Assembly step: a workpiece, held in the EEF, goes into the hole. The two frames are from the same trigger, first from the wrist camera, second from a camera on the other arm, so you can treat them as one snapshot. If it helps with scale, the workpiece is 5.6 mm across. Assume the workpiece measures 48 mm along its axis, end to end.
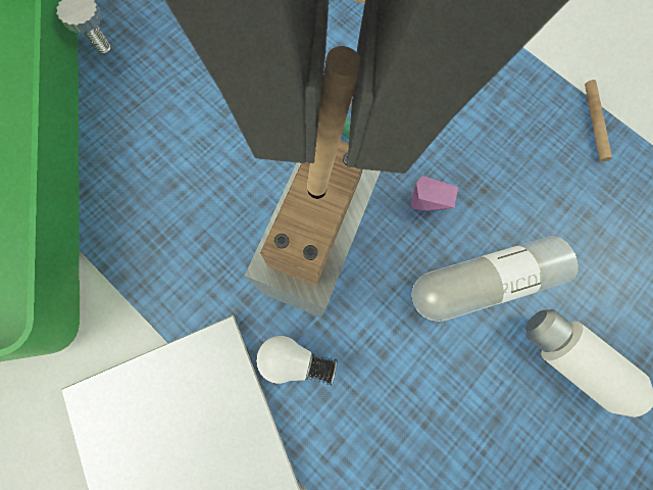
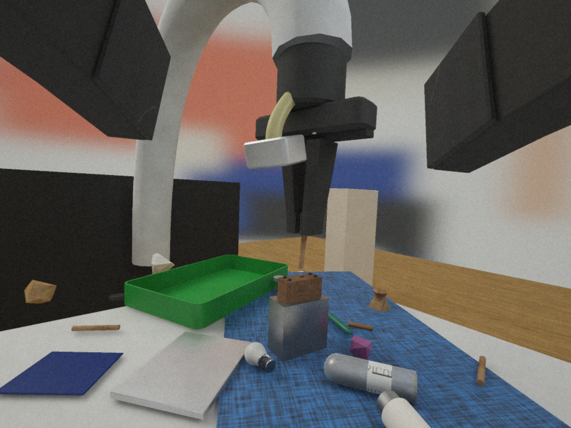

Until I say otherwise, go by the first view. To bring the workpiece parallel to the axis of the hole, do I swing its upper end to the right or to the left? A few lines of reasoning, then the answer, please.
Lower end at [316, 186]
30 mm back along its center line: [329, 126]
If it were straight, that would be at [320, 128]
The difference has a component of 9.4 px to the right
At about 4.9 px/mm, that's 9.4 / 4.9 = 1.9 mm
Its upper end leans asin(1.9 / 30) = 4° that way, so its lower end points to the left
So: left

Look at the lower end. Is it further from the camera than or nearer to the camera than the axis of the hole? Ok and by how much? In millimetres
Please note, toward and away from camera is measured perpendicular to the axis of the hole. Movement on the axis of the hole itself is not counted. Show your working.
The first view: lower end at [316, 186], hole at [317, 189]
The second view: lower end at [300, 267], hole at [302, 276]
Let g be the gap along the axis, d the offset away from the first view's camera, and s the offset to the right in the first view
s ≈ -0.1 mm
In the first view it looks 1.0 mm out along the axis: 0.38 g + 0.93 d = 1.0
In the second view it looks 8.8 mm out along the axis: 0.96 g + 0.23 d - 0.17 s = 8.8
Solving: g = 9.9 mm, d = -3.0 mm
So: nearer, 3.0 mm

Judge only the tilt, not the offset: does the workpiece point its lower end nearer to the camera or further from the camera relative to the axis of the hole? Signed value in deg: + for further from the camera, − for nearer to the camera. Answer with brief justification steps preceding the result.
If it were straight, the workpiece would be seen about 23° from end-on
It's seen about 25° from end-on
Its upper end leans 25 - 23 = 2° further from the camera, so its lower end points nearer to the camera
So: -2

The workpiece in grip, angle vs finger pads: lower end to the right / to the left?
left
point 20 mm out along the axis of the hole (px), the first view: [319, 159]
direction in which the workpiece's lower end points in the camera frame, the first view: [-0.11, 0.26, 0.96]
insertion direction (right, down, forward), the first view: [-0.05, 0.24, 0.97]
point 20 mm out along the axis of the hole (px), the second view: [302, 257]
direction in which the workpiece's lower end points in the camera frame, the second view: [-0.10, 0.99, 0.10]
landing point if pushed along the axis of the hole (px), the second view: [300, 277]
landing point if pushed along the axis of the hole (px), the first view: [316, 198]

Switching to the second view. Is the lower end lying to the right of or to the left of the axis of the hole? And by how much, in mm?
left, 1.9 mm
